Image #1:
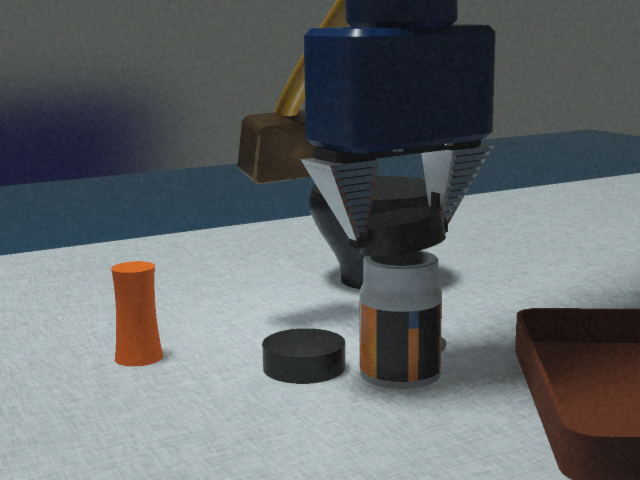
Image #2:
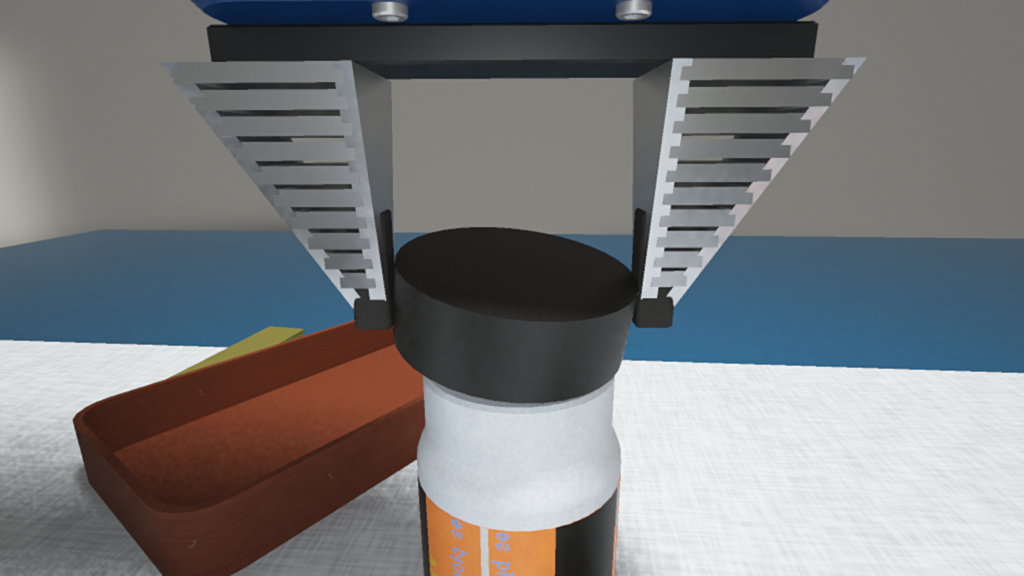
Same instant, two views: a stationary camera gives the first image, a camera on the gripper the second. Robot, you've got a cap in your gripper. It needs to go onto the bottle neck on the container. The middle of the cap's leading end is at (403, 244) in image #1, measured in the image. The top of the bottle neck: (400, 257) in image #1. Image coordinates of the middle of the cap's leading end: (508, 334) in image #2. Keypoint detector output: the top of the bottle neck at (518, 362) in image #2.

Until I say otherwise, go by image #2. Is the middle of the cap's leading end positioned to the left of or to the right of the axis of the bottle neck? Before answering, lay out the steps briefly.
Leading end at (508, 334), bottle neck at (518, 362)
Gap along the axis ≈ 6.7 mm
Pushed straight on, it lands at (509, 364)
Its miss has a component of 9.5 px left
Scale that way ≈ 4.69 px/mm
Offset = 9.5 / 4.69 = 2.0 mm
=> Left
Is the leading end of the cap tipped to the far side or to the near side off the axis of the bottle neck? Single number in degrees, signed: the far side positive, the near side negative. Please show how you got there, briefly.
Leading end at (508, 334)
10 mm back along its center line: (514, 291)
If it were straight, that would be at (508, 288)
The difference has a component of 1.9 px to the near side
At about 1.34 px/mm, that's 1.9 / 1.34 = 1.4 mm
Its rear end leans asin(1.4 / 10) = 8° that way, so its leading end points to the far side
=> 8
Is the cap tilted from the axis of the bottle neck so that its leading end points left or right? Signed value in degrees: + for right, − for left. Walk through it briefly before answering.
Leading end at (508, 334)
10 mm back along its center line: (514, 291)
If it were straight, that would be at (508, 288)
The difference has a component of 5.9 px right
At about 4.94 px/mm, that's 5.9 / 4.94 = 1.2 mm
Its rear end leans asin(1.2 / 10) = 7° that way, so its leading end points left
=> -7
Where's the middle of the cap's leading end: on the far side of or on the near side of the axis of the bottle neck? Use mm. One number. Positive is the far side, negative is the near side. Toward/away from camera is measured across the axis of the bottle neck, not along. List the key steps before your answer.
Image #2: leading end at (508, 334), bottle neck at (518, 362)
Image #1: leading end at (403, 244), bottle neck at (400, 257)
Let g be the gap along the axis, d the offset away from image #2's camera, and s the offset to the right in image #2
s ≈ -2.0 mm
In image #2 it looks 5.8 mm out along the axis: 0.91 g + 0.41 d = 5.8
In image #1 it looks 6.9 mm out along the axis: 0.97 g - 0.2 d - 0.16 s = 6.9
Solving: g = 6.7 mm, d = -0.6 mm
=> -0.6
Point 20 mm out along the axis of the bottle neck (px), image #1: (401, 221)
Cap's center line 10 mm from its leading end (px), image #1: (399, 227)
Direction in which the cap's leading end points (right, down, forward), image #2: [-0.11, 0.91, 0.40]
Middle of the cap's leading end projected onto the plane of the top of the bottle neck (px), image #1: (402, 256)
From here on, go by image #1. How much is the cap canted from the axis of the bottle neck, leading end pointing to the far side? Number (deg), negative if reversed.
-2
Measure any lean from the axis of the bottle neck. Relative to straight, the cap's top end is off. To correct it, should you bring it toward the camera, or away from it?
toward
